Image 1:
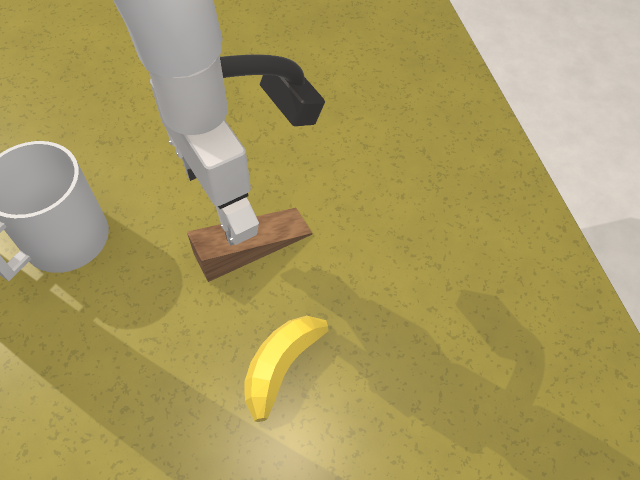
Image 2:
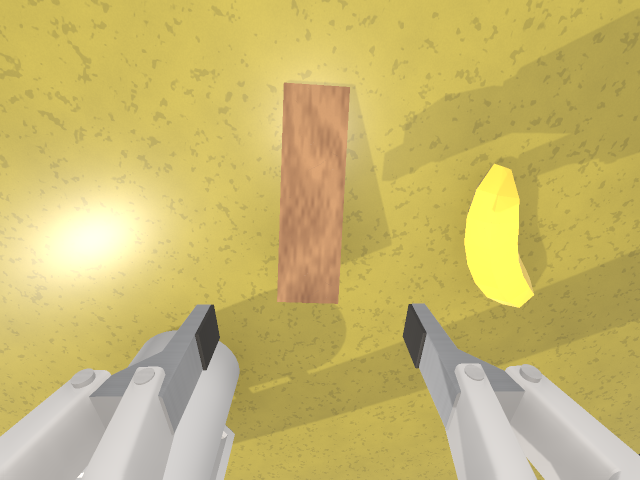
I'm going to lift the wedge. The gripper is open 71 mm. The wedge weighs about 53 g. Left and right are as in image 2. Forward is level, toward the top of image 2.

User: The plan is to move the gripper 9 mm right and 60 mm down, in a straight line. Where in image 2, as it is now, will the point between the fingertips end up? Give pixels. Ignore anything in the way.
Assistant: [327, 248]

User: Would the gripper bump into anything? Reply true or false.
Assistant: false
